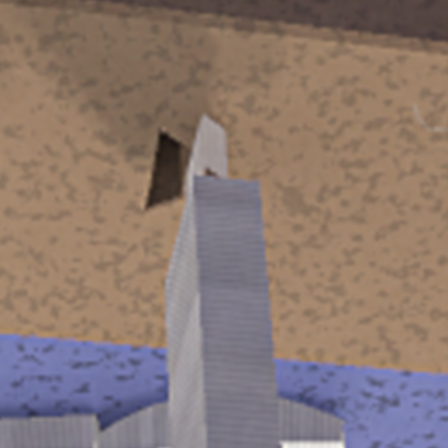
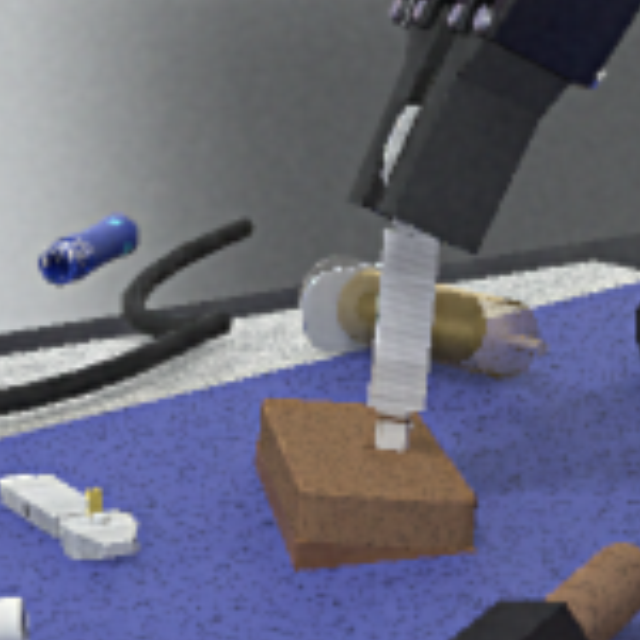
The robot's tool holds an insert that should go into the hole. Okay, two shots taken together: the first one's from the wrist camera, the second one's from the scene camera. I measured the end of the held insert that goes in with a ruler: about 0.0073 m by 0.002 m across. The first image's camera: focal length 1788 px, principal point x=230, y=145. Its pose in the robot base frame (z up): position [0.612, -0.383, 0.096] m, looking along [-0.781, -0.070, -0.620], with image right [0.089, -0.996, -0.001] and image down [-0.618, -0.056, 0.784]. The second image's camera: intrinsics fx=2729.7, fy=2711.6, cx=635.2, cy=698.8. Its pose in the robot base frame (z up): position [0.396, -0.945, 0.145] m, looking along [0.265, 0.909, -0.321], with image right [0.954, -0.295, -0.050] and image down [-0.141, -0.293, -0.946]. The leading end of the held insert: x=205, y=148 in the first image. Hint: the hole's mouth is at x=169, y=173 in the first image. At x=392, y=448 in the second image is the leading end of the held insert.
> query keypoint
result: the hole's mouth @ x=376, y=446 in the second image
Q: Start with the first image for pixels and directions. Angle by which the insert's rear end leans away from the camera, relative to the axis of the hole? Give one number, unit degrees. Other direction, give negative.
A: 0
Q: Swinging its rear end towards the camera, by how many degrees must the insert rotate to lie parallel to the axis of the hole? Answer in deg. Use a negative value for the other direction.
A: 0
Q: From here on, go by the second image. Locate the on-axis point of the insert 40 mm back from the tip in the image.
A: x=409, y=261
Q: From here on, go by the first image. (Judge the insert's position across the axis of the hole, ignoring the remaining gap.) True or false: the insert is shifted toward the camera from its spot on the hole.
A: True
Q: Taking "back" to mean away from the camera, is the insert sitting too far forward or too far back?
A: too far forward
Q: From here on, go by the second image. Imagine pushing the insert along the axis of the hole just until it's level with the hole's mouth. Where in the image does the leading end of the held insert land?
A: x=392, y=449
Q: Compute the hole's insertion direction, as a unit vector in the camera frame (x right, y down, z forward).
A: [-0.11, 0.95, 0.29]
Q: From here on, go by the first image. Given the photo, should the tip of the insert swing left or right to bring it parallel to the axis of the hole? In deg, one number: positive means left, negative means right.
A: -1
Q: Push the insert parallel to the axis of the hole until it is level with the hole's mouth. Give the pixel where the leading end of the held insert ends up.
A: x=205, y=147
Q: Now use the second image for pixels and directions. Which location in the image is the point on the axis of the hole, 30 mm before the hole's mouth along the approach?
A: x=388, y=306
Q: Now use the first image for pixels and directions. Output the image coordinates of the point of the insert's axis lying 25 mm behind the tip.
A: x=221, y=409
